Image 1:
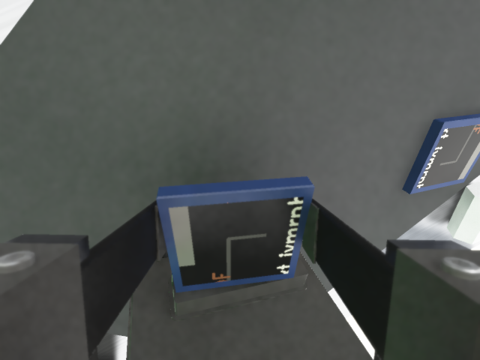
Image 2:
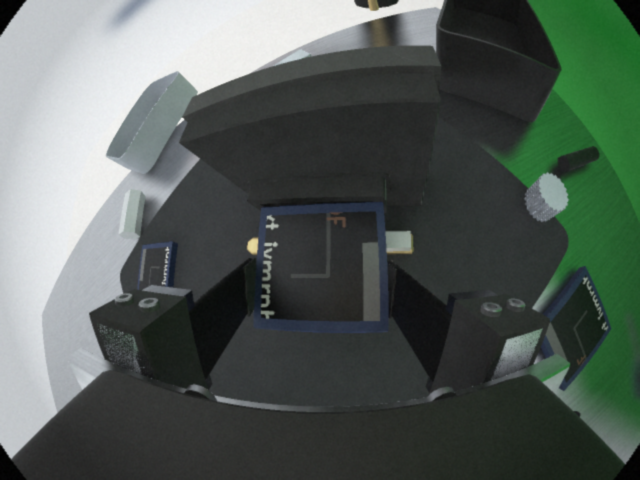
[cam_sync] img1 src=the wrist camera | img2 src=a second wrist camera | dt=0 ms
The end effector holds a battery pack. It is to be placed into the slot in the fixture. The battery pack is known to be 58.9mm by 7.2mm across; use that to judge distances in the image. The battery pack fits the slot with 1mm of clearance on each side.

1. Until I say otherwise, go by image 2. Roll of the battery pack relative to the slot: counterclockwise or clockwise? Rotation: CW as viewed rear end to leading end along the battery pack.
Clockwise
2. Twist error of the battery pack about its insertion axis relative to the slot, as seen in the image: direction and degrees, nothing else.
clockwise 9°
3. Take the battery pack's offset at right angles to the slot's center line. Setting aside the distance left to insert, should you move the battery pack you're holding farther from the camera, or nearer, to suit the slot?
Farther
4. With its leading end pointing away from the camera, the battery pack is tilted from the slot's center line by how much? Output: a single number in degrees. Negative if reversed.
3
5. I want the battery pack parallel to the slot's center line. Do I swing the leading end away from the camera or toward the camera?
Toward
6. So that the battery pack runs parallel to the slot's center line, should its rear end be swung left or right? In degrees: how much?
5 degrees left
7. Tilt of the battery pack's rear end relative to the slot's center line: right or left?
Right
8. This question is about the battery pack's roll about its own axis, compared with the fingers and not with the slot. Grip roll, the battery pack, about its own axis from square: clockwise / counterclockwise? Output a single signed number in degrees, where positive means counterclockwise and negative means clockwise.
9
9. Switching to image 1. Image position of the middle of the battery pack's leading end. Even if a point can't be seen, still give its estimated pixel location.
[235, 279]
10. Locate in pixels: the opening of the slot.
[241, 270]
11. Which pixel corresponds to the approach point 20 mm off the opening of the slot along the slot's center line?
[246, 243]
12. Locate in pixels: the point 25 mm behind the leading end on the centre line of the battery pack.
[236, 245]
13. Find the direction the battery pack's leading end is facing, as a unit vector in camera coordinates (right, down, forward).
[-0.01, 0.84, 0.55]
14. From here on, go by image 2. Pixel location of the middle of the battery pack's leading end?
[321, 206]
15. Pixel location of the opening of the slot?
[314, 205]
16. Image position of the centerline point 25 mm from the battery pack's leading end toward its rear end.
[320, 257]
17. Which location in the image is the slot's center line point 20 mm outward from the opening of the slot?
[310, 243]
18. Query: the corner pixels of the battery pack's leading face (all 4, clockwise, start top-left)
[262, 207], [381, 201], [380, 206], [267, 211]
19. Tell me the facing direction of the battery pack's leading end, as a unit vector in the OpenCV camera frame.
[0.01, -0.96, 0.27]
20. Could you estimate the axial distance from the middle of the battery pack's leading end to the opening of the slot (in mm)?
3
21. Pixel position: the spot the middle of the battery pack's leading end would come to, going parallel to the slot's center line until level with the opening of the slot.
[321, 200]
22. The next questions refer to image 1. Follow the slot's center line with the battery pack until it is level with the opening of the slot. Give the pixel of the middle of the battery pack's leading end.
[235, 283]
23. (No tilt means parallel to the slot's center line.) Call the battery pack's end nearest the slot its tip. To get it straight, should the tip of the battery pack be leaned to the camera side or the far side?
Lean it 4° to the camera side.
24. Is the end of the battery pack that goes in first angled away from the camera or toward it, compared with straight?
away
